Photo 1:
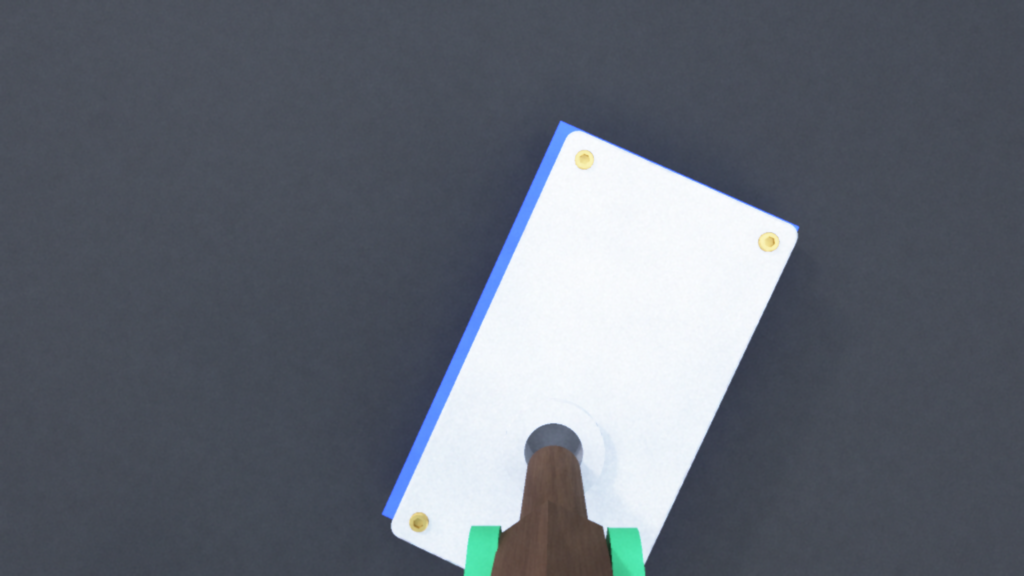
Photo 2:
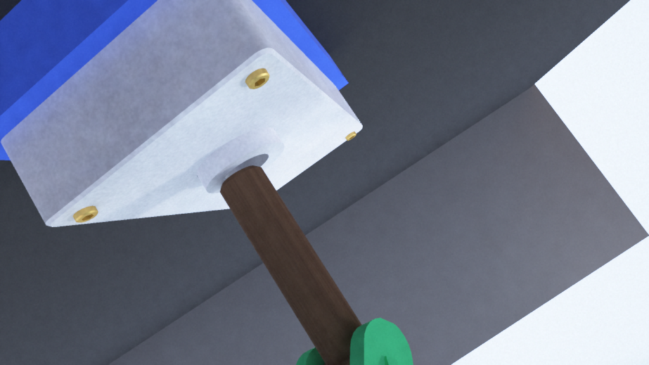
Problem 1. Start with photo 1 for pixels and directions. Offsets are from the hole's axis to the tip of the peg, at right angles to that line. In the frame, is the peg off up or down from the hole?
down
